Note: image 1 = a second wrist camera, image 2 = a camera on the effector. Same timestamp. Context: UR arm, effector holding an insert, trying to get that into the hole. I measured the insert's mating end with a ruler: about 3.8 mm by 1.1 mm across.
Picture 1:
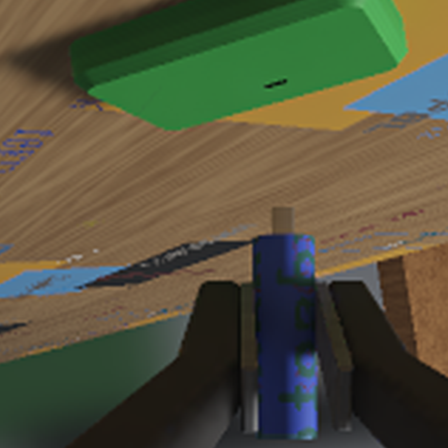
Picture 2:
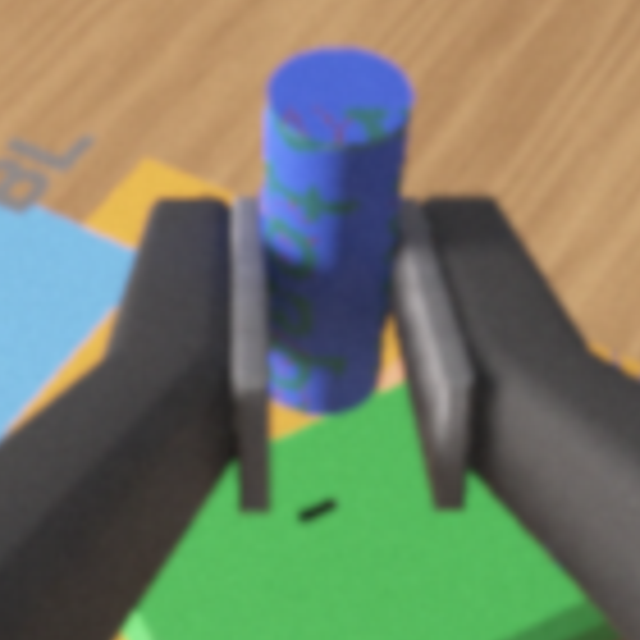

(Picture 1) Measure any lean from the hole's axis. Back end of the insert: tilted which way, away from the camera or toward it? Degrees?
Toward the camera, 3.0°
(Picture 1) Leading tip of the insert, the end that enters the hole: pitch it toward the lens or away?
Toward the lens
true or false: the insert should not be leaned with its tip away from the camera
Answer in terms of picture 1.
true
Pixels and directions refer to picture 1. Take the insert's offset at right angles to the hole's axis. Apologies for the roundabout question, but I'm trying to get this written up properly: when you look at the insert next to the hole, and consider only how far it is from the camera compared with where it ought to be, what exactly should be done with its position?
Move it farther from the camera
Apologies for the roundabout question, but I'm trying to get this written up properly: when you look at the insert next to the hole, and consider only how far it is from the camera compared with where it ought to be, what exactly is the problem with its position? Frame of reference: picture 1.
It's too close to the camera
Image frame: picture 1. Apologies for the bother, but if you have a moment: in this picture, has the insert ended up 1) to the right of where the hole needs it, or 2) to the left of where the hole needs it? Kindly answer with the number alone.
2
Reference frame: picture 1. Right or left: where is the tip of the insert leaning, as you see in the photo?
right
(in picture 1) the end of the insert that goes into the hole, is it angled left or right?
right
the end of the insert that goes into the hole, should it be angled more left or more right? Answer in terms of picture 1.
left
